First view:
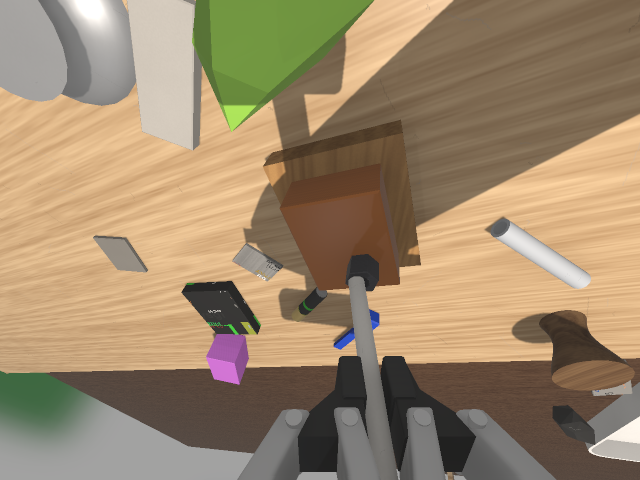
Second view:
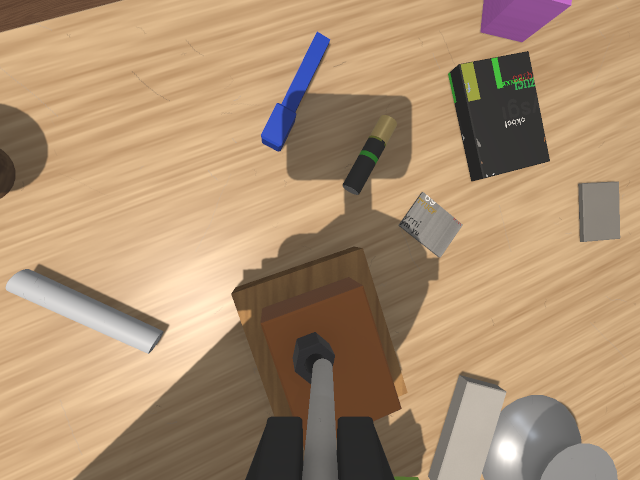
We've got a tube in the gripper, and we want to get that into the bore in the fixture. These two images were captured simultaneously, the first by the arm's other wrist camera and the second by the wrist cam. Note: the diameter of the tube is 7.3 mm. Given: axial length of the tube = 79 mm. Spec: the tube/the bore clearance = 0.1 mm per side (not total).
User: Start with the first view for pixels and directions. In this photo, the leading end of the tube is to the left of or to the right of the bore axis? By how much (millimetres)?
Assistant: left, 3 mm

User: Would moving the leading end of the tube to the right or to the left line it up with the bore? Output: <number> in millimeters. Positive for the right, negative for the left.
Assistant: +3

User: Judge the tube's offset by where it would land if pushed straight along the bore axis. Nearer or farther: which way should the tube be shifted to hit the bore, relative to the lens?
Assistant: Farther

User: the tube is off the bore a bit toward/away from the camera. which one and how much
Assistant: toward, 2 mm

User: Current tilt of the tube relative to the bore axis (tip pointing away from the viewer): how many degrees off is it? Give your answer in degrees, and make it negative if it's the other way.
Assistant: -1.0

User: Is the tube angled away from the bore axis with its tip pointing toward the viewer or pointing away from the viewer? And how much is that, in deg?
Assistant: toward, 1.0°

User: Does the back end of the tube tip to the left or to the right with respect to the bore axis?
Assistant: right

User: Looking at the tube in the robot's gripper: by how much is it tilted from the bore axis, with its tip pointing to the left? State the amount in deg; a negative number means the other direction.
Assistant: +10.5
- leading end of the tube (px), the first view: [356, 281]
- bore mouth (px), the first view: [361, 282]
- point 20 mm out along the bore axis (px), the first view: [358, 319]
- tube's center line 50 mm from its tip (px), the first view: [373, 397]
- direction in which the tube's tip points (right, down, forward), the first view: [-0.02, -0.67, 0.74]
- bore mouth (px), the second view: [315, 363]
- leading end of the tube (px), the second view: [322, 368]
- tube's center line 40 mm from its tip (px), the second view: [320, 449]
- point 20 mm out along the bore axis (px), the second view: [325, 394]
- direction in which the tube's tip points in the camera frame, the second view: [0.02, -0.02, 1.00]
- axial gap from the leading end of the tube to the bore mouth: 1 mm
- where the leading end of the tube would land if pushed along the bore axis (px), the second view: [322, 367]
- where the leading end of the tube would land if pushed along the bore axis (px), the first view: [356, 280]

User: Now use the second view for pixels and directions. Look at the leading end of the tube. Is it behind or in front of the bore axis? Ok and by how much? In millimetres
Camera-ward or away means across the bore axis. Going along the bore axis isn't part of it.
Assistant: behind, 2 mm

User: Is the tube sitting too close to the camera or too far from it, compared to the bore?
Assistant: Too far
